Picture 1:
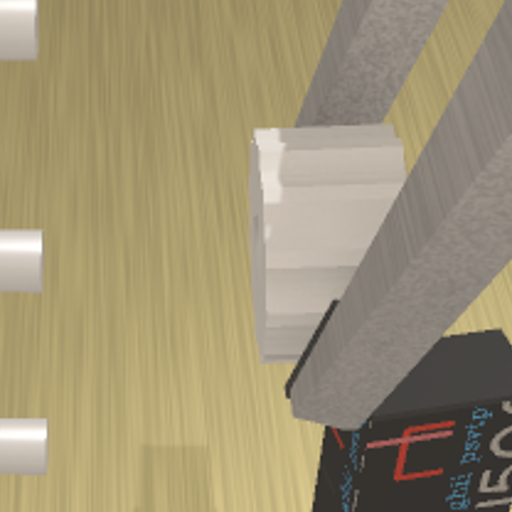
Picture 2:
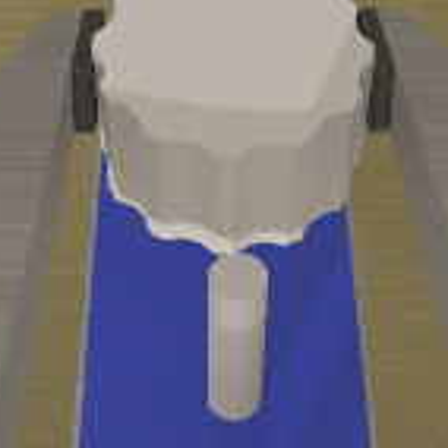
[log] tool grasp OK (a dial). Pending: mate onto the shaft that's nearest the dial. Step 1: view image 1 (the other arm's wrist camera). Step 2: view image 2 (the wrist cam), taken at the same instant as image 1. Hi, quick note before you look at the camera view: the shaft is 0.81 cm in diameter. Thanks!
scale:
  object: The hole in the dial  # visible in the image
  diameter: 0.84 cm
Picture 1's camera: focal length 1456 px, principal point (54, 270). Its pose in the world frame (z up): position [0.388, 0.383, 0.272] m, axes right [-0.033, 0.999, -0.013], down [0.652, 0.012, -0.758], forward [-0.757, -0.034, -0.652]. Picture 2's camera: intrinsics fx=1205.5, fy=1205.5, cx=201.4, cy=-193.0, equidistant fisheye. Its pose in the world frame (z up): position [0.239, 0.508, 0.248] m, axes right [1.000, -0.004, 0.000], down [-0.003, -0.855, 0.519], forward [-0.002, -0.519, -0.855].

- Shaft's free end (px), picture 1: (42, 261)
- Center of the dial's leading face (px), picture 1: (257, 247)
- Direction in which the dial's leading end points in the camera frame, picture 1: [-1.00, 0.03, 0.07]
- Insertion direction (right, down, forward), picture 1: [-1.00, -0.01, 0.03]
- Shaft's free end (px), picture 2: (238, 276)
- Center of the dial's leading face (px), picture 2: (231, 148)
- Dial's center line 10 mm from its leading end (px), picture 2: (232, 92)
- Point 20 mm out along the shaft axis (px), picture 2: (240, 180)
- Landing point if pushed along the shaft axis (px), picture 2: (228, 286)
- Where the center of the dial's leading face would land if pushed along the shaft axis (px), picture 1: (42, 244)
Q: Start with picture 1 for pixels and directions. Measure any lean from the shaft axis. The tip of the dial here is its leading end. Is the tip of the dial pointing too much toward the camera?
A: No
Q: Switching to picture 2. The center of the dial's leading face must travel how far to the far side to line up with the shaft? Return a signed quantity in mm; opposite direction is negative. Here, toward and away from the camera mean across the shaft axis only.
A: 2
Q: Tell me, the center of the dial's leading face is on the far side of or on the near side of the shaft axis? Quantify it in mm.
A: 2 mm to the near side
